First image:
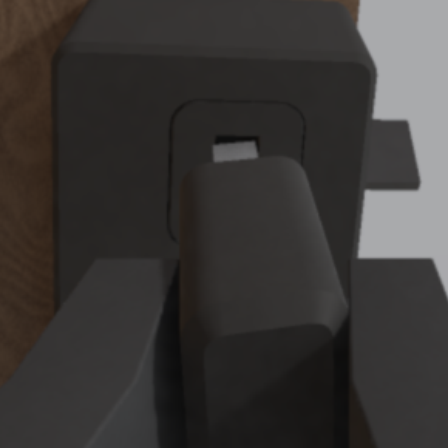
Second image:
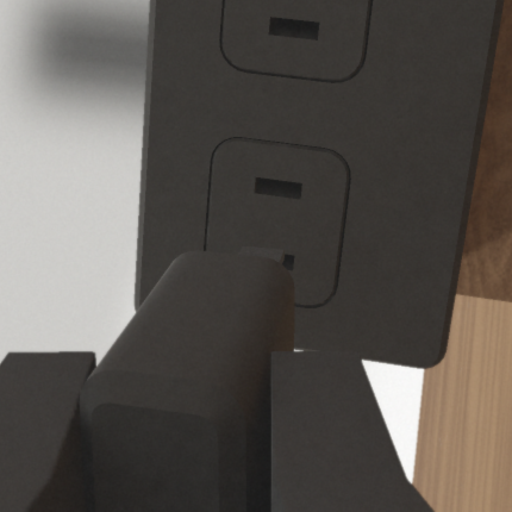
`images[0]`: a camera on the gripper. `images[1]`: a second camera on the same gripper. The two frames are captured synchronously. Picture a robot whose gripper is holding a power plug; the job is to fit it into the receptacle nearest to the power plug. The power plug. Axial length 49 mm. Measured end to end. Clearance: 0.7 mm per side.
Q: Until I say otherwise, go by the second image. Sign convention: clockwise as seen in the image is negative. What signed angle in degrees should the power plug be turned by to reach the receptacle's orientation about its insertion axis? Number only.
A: -5
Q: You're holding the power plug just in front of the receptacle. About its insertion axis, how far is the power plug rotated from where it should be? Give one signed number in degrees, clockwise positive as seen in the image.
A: -5°
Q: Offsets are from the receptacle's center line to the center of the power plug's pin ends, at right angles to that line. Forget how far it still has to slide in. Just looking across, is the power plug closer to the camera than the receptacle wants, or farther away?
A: farther away
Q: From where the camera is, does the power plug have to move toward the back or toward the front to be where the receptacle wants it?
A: front
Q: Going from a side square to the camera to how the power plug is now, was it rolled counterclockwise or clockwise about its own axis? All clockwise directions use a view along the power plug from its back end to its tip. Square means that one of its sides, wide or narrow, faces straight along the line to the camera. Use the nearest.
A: Counterclockwise
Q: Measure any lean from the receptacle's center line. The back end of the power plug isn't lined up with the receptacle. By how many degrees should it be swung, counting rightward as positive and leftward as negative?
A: +4°
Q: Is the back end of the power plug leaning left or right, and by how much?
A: Left, 4°
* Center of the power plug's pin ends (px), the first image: [235, 183]
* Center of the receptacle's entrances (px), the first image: [235, 176]
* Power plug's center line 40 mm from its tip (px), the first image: [262, 374]
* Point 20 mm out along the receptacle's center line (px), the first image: [236, 243]
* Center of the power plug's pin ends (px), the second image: [263, 290]
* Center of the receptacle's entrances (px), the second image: [274, 224]
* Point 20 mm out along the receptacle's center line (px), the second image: [256, 282]
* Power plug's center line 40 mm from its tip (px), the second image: [184, 470]
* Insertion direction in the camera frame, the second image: [0.14, -0.24, 0.96]
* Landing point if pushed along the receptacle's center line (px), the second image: [273, 255]
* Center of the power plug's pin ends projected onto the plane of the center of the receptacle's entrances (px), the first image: [235, 148]
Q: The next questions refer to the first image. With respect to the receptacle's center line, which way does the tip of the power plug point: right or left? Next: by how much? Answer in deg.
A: Left, 4 degrees
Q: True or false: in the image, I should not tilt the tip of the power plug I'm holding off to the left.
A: True
